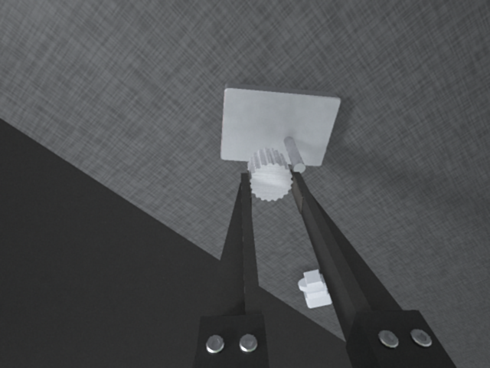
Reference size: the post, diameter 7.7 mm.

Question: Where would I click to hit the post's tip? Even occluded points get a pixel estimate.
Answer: (299, 168)
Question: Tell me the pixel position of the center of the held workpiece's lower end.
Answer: (266, 165)
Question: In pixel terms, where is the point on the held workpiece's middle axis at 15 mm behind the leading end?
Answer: (269, 176)
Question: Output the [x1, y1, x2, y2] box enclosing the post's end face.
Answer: [293, 163, 305, 173]
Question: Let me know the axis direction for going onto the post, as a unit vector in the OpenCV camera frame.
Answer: [-0.03, -0.57, 0.82]
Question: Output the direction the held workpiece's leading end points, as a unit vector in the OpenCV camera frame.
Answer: [-0.02, -0.49, 0.87]
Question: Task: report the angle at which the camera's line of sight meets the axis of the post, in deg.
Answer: 34
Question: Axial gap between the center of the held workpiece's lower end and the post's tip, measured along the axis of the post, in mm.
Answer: 4.0 mm
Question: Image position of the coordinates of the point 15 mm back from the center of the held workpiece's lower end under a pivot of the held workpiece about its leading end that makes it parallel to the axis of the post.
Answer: (269, 178)
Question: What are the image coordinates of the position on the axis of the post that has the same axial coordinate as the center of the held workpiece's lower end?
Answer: (300, 171)
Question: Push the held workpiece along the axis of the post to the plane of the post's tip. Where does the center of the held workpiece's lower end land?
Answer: (266, 162)
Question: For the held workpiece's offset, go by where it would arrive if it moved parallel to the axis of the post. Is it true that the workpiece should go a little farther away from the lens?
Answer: Yes
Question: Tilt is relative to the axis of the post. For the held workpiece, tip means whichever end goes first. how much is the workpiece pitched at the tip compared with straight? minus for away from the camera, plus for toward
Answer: -6°
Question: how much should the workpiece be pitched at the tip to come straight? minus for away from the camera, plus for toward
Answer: +6°
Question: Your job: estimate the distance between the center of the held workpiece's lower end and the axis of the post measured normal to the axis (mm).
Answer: 22.7
